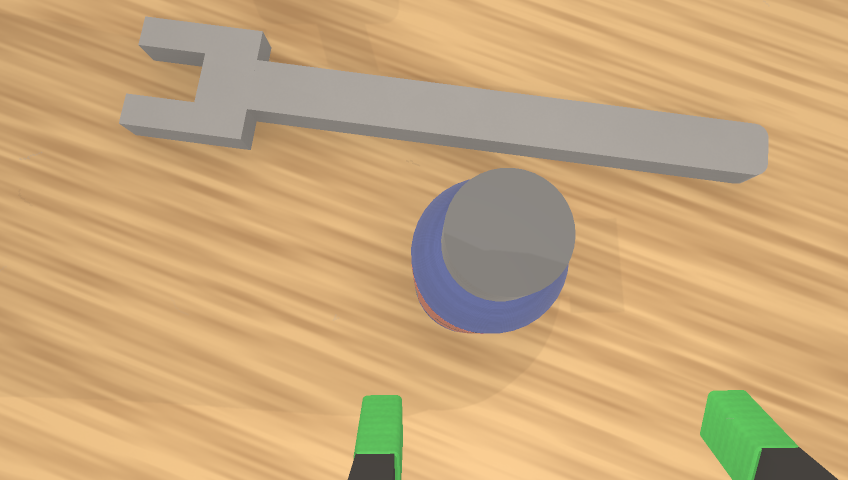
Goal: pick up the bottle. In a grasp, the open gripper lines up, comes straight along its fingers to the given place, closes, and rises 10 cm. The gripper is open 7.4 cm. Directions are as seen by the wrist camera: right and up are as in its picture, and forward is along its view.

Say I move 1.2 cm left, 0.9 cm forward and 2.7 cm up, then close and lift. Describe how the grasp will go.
It slips out of the fingers as they lift.

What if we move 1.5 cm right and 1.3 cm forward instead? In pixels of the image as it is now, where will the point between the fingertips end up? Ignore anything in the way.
[597, 399]

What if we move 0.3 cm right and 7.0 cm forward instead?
[514, 353]

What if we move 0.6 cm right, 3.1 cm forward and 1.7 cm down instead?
[548, 436]

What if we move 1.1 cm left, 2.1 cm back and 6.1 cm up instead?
[525, 151]

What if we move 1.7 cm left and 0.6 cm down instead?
[482, 440]

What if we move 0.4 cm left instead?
[534, 415]
